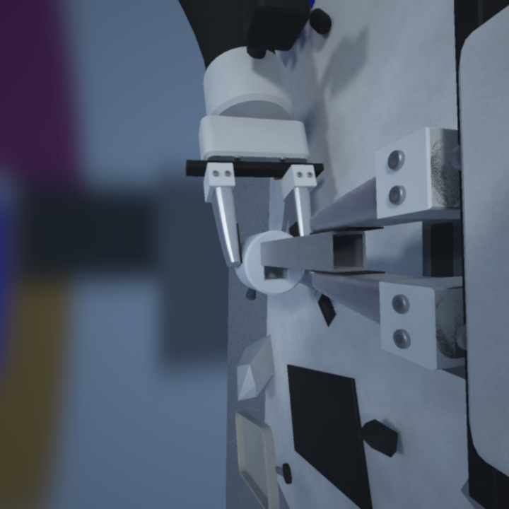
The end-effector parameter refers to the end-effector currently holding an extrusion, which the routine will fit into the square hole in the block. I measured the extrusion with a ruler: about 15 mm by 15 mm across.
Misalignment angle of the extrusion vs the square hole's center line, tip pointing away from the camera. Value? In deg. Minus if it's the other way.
0.0
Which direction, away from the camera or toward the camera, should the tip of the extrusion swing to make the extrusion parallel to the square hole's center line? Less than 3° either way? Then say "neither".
neither
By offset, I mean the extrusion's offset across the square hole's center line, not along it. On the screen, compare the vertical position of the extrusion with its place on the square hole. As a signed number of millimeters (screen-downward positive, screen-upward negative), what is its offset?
-8.8 mm
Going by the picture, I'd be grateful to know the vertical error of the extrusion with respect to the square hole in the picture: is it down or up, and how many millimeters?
Up, 8.8 mm
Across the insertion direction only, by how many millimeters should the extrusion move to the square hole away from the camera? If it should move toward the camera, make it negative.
+3.9 mm
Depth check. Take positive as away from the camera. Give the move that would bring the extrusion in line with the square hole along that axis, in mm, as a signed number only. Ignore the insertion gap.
+3.9
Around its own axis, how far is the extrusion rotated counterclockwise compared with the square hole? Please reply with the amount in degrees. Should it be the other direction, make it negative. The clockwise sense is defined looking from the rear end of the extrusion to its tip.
0.0
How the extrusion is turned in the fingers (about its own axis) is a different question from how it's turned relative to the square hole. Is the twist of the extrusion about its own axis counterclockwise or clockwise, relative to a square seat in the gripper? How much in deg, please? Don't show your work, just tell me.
0.0°
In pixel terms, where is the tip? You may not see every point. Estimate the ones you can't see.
(271, 253)
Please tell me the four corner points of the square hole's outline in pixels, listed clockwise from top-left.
(264, 255), (287, 255), (287, 278), (265, 279)
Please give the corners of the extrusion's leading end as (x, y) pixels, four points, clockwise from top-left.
(260, 242), (282, 241), (283, 264), (261, 265)
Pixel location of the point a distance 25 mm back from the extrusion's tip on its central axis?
(286, 253)
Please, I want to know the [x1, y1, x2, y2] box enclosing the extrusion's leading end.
[260, 241, 283, 265]
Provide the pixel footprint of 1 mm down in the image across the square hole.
1.5
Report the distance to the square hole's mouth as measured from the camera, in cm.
20.2 cm
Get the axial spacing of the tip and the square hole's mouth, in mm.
1.2
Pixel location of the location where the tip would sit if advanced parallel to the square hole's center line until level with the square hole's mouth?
(271, 253)
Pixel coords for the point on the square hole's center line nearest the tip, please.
(277, 267)
